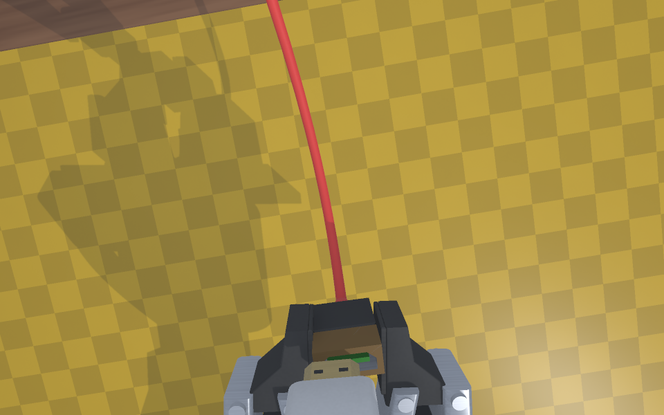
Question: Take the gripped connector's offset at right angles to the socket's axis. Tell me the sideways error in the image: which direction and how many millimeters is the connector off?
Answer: Left, 4 mm
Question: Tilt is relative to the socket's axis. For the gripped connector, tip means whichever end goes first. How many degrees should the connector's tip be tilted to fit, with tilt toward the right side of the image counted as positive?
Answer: -2°
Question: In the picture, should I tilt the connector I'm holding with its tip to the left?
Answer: Yes
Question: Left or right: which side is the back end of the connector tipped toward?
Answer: Left
